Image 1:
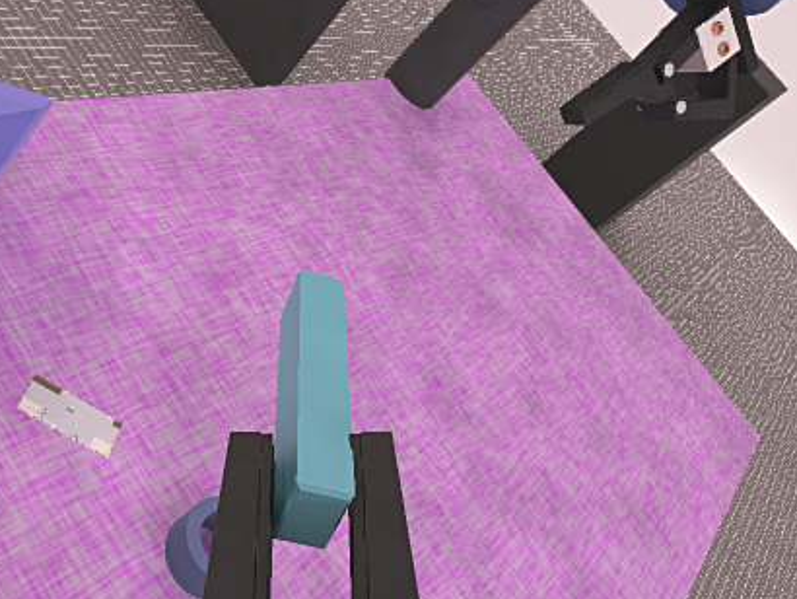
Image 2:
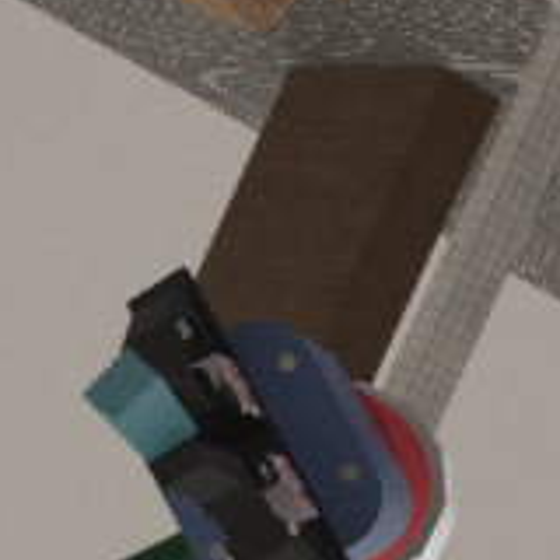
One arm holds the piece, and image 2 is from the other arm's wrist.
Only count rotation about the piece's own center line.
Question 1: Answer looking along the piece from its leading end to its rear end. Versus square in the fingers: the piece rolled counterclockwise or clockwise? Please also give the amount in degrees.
counterclockwise, 19°
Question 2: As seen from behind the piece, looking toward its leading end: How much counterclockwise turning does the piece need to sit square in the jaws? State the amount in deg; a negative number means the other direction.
19
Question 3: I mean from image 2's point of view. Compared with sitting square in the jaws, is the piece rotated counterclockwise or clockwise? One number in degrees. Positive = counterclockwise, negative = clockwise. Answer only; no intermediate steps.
19
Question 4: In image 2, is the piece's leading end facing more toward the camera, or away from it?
toward
